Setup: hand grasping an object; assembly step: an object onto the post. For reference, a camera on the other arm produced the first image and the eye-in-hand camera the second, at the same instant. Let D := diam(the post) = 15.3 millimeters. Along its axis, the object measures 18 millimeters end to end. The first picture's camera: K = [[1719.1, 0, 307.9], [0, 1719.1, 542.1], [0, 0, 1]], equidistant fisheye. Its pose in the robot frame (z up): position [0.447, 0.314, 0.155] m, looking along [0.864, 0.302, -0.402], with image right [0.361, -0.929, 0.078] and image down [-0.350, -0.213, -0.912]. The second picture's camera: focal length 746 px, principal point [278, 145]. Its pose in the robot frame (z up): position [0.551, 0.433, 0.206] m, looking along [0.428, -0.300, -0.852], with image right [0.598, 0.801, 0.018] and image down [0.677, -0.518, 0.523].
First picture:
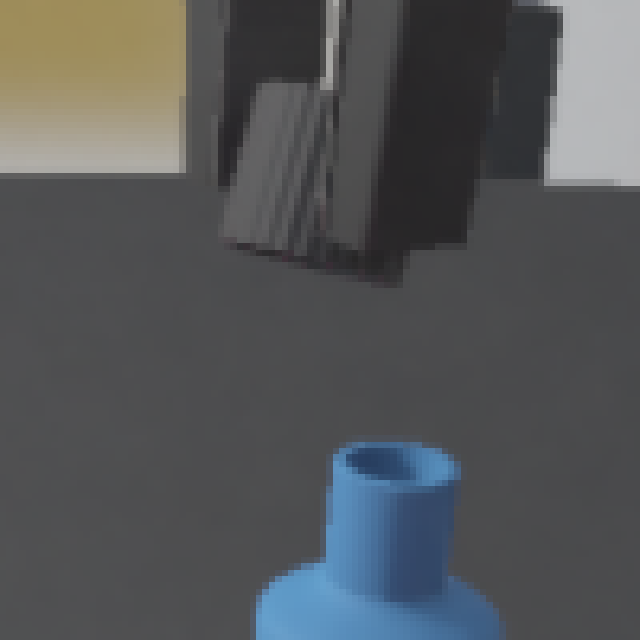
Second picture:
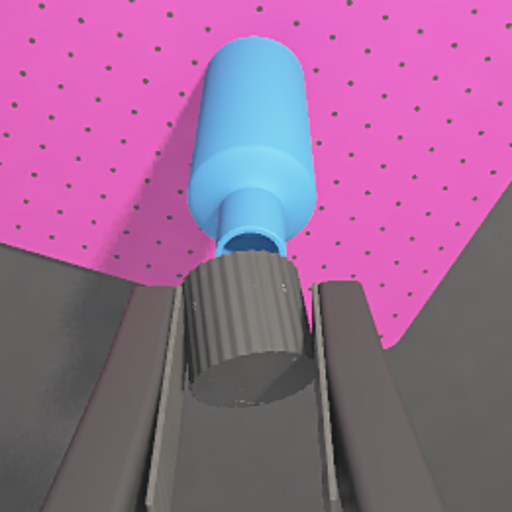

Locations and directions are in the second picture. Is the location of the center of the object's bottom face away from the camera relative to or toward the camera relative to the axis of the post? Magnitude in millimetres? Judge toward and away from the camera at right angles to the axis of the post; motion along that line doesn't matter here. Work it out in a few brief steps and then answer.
The second picture: leading end at [239, 283], post at [250, 255]
The first picture: leading end at [308, 263], post at [397, 463]
Let g be the gap along the axis, d the offset away from the second picture's camera, and s the offset to the right in the second picture
s ≈ -2.0 mm
In the second picture it looks 4.8 mm out along the axis: 0.64 g + 0.77 d + 0.01 s = 4.8
In the first picture it looks 20.8 mm out along the axis: 0.93 g + 0.2 d + 0.29 s = 20.8
Solving: g = 26.4 mm, d = -15.6 mm
Final answer: 15.6 mm toward
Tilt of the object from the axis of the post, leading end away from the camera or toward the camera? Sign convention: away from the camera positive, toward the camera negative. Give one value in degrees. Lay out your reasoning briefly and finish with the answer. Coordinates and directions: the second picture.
If it were straight, the object would be seen about 42° from end-on
It's seen about 60° from end-on
Its rear end leans 60 - 42 = 18° away from the camera, so its leading end points toward the camera
Final answer: -18
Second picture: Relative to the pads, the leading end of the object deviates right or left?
left
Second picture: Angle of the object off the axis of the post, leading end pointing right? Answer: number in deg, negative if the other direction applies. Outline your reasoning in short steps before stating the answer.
Leading end at [239, 283]
10 mm back along its center line: [248, 336]
If it were straight, that would be at [238, 325]
The difference has a component of 10.3 px right
At about 6.14 px/mm, that's 10.3 / 6.14 = 1.7 mm
Its rear end leans asin(1.7 / 10) = 10° that way, so its leading end points left
Final answer: -10
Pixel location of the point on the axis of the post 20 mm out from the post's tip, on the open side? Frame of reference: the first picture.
[413, 303]
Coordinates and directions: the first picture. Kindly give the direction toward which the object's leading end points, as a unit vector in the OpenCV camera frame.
[-0.25, 0.96, 0.10]
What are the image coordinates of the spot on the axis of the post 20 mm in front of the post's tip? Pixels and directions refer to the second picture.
[249, 323]
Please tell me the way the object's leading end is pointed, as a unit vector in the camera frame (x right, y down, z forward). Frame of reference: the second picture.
[-0.17, -0.75, 0.64]
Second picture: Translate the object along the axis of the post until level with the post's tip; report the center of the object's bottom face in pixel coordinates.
[243, 195]
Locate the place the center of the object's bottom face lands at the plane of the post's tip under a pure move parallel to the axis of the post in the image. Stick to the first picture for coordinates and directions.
[290, 484]
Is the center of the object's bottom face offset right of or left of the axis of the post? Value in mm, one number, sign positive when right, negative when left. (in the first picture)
-12.2
